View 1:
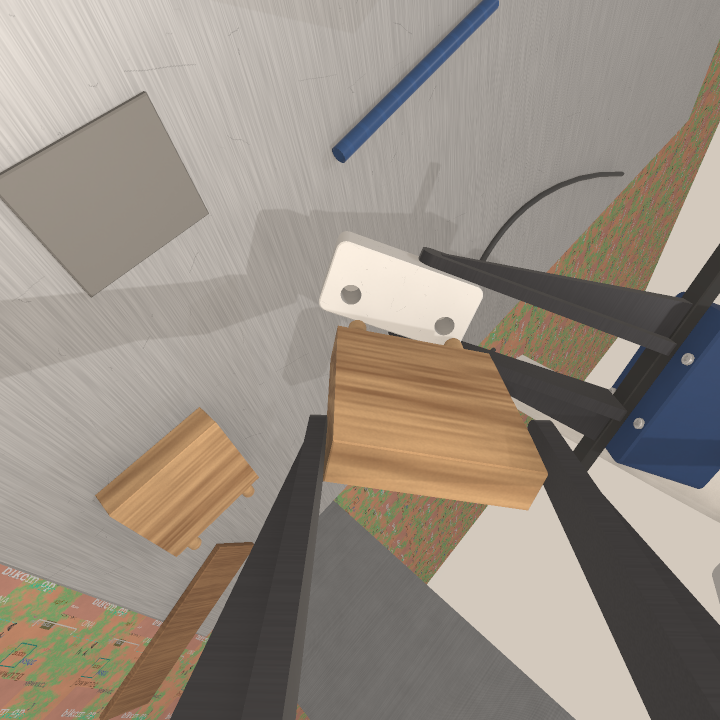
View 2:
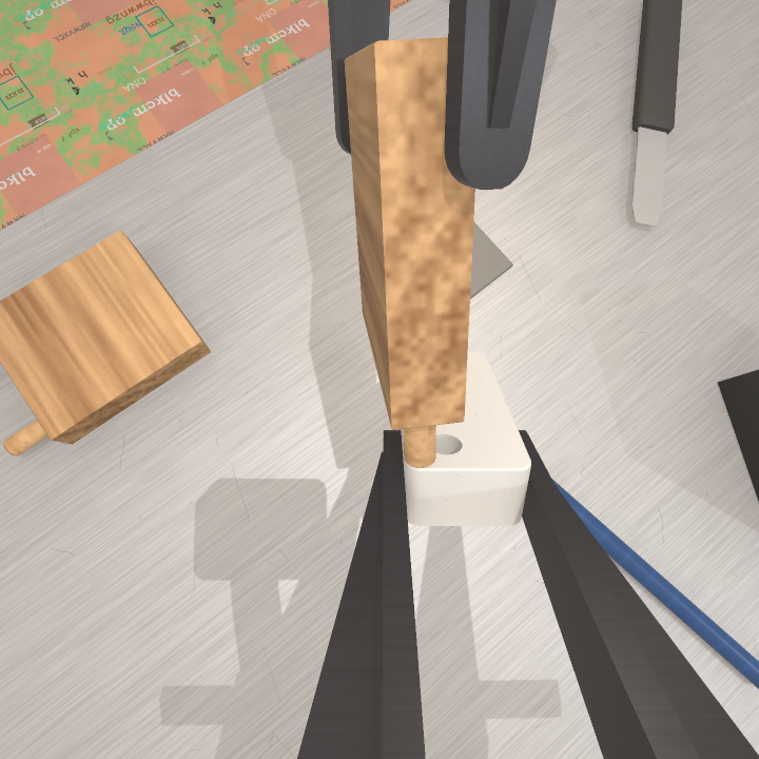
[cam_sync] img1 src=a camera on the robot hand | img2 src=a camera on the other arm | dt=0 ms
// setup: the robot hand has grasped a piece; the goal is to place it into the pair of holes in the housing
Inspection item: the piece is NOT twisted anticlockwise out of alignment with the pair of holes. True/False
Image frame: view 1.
False
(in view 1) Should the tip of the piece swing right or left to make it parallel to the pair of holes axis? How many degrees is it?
0°
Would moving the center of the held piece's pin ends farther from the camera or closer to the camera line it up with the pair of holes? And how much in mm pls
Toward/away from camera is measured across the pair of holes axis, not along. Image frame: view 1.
11.3 mm closer
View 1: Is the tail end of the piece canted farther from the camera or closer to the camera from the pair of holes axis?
Farther
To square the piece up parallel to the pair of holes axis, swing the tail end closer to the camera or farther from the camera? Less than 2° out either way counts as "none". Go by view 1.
Closer
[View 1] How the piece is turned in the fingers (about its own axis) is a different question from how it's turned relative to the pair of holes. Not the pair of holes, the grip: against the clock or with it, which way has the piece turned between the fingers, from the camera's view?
with
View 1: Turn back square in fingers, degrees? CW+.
-11°
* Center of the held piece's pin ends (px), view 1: (405, 336)
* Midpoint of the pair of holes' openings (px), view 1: (398, 310)
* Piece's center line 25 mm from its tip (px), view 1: (412, 368)
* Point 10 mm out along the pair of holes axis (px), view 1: (400, 320)
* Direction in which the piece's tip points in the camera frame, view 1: [-0.02, -0.51, 0.86]
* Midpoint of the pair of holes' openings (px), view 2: (436, 400)
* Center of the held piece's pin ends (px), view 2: (404, 410)
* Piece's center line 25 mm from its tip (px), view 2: (402, 324)
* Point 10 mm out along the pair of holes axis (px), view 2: (438, 368)
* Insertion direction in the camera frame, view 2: [0.00, 0.87, 0.49]
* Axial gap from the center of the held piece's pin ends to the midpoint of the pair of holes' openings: 1.0 mm
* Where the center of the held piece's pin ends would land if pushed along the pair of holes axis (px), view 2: (404, 413)
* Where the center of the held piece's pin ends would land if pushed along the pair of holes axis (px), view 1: (405, 335)
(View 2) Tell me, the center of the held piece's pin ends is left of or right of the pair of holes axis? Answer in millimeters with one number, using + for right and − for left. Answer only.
-8.4
